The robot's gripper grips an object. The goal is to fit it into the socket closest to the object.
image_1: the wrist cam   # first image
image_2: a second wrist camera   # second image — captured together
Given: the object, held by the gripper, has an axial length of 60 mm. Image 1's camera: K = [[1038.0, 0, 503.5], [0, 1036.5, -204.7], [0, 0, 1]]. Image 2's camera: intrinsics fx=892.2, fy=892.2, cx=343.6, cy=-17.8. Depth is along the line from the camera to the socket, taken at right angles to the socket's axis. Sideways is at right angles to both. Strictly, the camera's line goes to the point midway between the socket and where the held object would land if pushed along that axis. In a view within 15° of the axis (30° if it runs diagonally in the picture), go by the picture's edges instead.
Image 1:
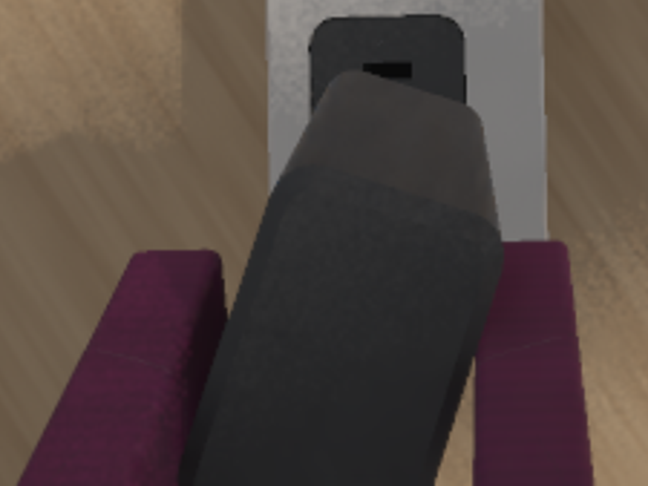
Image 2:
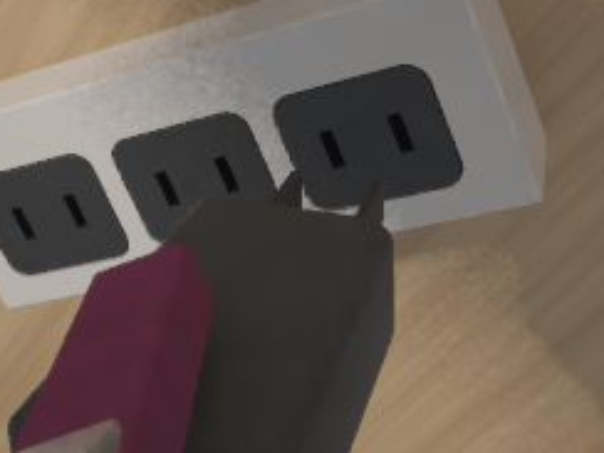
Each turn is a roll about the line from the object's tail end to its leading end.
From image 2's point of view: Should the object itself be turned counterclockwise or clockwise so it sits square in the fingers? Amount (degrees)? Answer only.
counterclockwise, 19 degrees

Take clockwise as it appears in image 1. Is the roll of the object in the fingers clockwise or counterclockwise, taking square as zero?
clockwise
